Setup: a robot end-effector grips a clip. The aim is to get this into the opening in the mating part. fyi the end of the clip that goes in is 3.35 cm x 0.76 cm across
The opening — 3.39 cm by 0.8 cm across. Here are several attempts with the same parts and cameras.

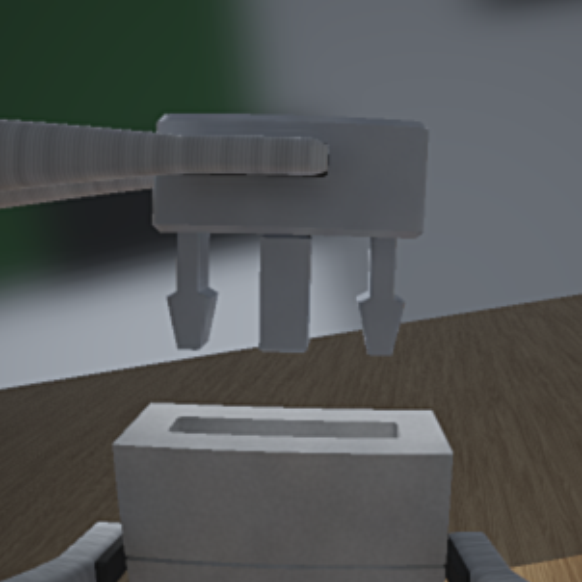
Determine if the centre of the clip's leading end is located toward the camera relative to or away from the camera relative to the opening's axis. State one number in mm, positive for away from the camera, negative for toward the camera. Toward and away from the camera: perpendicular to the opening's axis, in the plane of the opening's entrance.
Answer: 0.0
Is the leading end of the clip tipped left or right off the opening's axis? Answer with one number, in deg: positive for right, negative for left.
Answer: 0
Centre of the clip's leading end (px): (284, 347)
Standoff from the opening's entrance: 12.0 mm

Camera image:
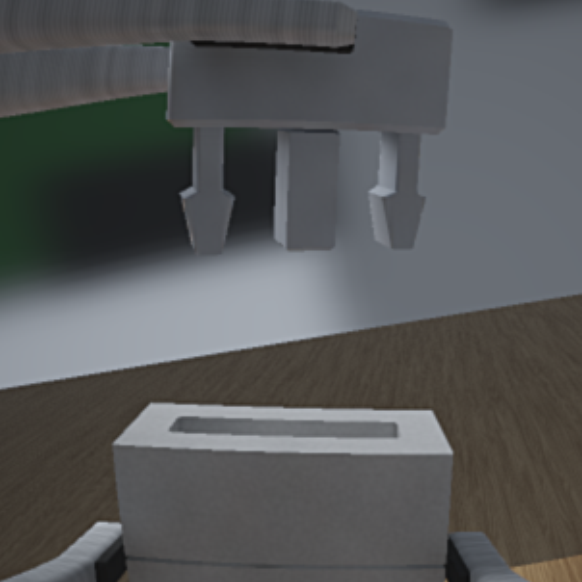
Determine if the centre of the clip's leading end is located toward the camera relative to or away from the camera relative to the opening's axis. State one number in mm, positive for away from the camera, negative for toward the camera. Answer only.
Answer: -1.5
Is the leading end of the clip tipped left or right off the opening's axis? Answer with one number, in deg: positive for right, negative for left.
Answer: 0
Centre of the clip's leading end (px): (303, 246)
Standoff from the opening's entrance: 26.5 mm
